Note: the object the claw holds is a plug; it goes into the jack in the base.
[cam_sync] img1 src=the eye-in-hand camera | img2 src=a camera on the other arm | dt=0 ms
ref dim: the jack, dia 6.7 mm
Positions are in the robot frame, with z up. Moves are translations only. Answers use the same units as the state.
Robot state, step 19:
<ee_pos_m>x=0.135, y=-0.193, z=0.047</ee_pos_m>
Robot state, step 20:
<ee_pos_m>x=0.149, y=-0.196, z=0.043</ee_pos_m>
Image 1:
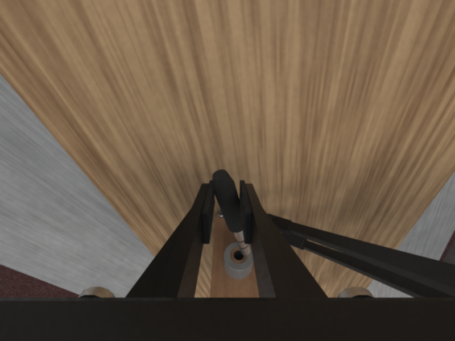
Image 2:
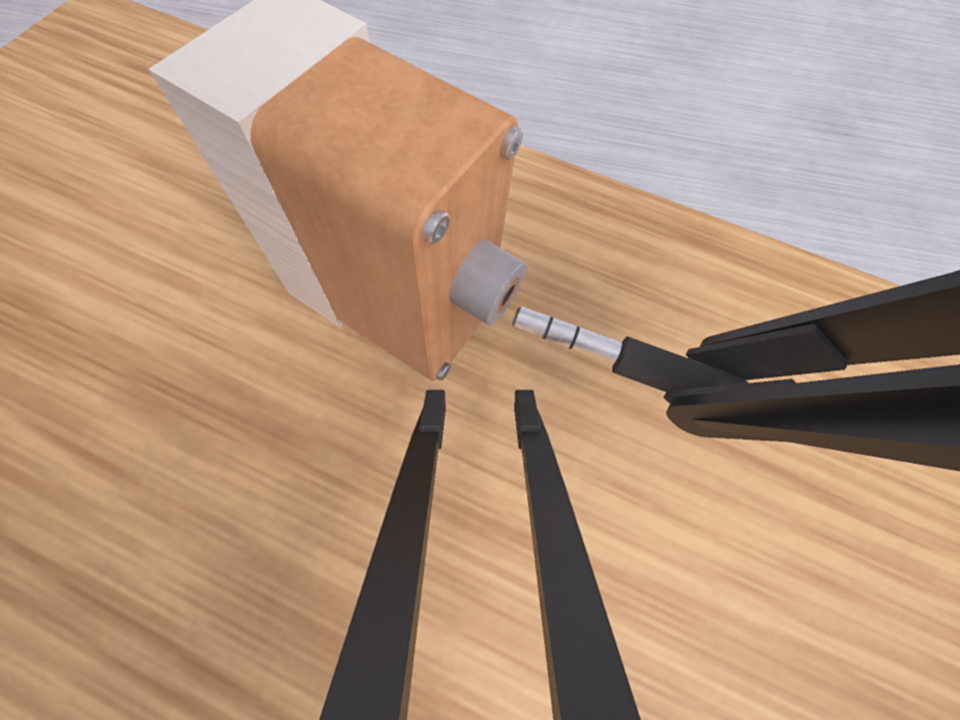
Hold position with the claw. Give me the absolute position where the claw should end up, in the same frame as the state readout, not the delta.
x=0.149, y=-0.196, z=0.043
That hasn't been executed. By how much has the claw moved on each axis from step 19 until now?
x=0.014, y=-0.003, z=-0.004
